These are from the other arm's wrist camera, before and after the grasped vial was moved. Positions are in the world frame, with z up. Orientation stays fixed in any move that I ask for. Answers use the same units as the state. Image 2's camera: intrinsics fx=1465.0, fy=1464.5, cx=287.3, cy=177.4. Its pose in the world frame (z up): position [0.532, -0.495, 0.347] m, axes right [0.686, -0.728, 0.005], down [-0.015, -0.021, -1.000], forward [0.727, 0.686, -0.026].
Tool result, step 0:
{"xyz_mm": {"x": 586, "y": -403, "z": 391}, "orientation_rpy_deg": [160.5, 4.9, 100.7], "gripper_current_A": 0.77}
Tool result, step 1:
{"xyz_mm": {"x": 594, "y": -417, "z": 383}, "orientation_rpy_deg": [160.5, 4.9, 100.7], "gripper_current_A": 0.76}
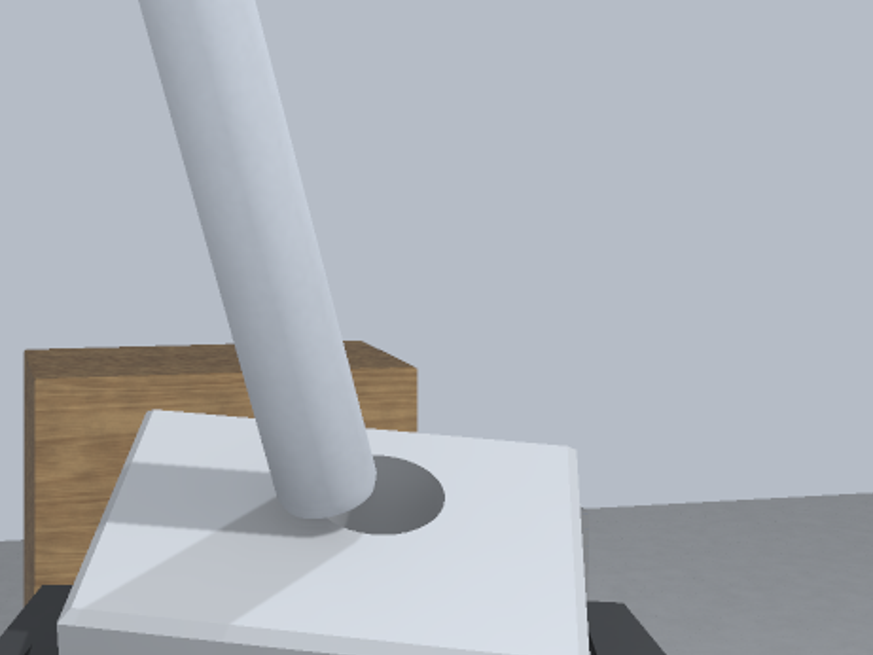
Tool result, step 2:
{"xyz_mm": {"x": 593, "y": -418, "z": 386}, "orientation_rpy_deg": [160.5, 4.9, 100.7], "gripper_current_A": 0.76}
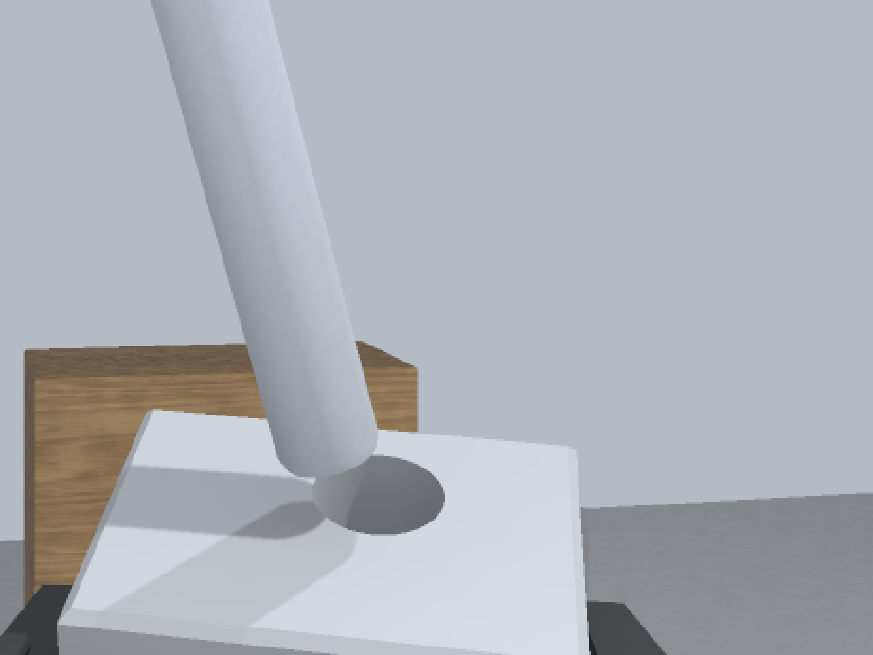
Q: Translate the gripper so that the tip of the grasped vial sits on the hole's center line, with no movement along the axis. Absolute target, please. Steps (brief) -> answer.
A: Now at {"x": 593, "y": -418, "z": 386}
Move by {"x": 4, "y": -2, "z": 1}
x: 593 + 4 = 597
y: -418 - 2 = -420
z: 386 + 1 = 387
Final answer: {"x": 597, "y": -420, "z": 387}
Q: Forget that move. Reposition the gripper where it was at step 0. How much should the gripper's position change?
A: {"x": -7, "y": 15, "z": 5}
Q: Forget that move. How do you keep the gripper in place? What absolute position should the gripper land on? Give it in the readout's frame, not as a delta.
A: {"x": 593, "y": -418, "z": 386}
